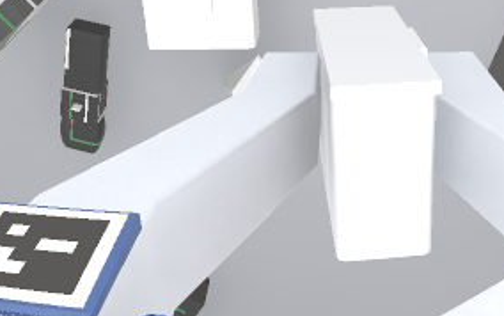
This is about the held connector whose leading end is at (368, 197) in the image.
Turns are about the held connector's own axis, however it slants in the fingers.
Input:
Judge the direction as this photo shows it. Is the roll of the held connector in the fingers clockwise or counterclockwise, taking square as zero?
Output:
Counterclockwise
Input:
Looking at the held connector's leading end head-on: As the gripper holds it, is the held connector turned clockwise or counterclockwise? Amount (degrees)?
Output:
Clockwise, 6°
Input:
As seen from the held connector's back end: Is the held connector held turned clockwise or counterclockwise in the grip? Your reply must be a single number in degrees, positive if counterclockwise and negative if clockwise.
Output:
+6
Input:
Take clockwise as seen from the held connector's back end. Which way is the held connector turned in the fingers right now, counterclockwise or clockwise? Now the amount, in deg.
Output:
Counterclockwise, 6°
